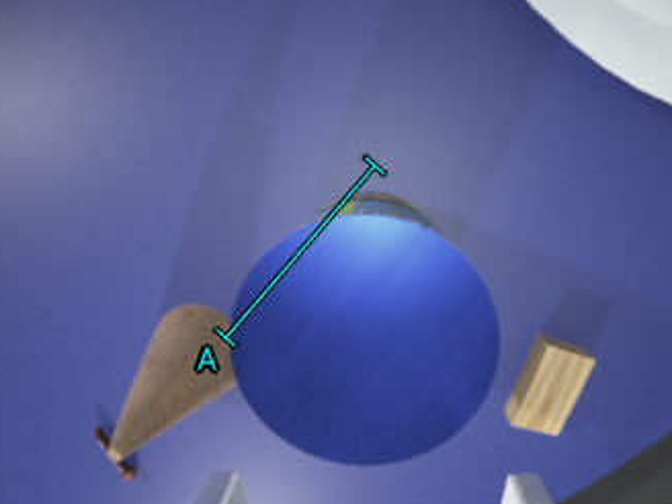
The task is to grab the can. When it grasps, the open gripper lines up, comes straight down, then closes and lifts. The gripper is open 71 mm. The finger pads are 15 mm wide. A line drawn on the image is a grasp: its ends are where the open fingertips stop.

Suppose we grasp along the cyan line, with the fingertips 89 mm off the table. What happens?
It slips out as the fingers close.
